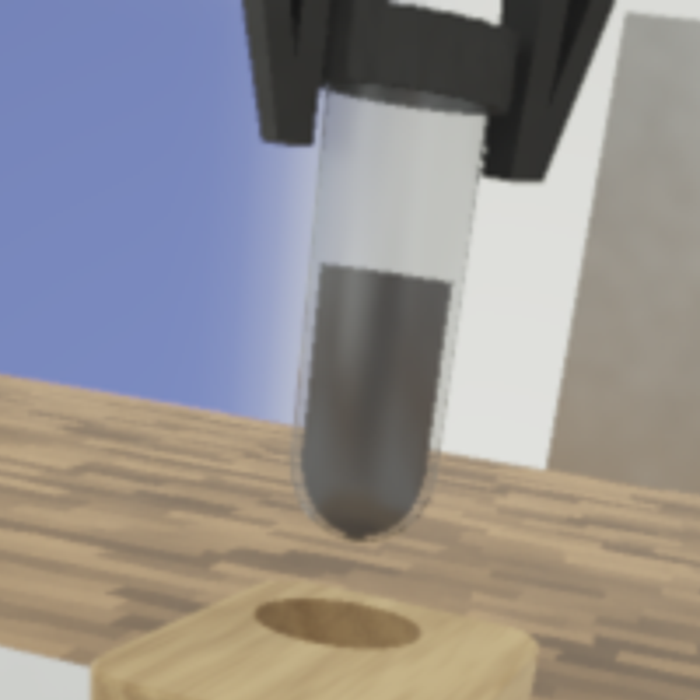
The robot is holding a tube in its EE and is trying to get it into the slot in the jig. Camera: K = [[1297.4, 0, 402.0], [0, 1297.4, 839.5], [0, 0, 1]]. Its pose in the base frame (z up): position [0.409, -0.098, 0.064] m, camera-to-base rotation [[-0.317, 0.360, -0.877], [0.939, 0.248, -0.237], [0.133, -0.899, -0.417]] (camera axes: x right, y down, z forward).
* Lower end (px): [355, 539]
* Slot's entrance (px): [338, 622]
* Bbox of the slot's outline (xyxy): [253, 598, 421, 648]
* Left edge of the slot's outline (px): [253, 611]
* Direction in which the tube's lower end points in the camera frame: [-0.13, 0.90, 0.41]
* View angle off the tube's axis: 78°
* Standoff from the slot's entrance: 12.0 mm
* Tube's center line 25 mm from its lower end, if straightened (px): [376, 356]
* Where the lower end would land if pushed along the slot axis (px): [345, 620]

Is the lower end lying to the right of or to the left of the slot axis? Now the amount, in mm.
1.1 mm right

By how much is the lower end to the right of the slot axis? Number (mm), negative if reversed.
+1.1

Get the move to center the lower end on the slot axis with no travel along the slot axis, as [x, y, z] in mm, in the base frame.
[2.0, -0.4, 0.0]

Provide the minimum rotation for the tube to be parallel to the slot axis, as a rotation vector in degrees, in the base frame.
[0, 0, 0]

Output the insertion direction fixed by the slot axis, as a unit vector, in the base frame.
[0.00, 0.00, -1.00]
